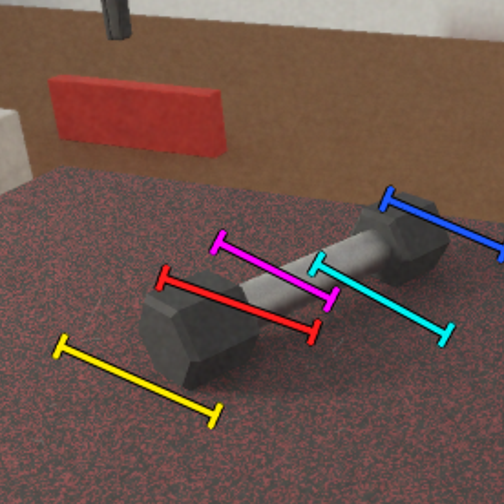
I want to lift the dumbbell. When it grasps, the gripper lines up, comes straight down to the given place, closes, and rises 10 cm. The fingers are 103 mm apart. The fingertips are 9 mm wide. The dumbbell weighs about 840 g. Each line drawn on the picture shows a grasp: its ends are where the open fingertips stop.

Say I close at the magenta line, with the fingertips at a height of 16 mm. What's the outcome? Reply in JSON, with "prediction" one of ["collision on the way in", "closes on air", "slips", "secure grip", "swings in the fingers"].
{"prediction": "secure grip"}
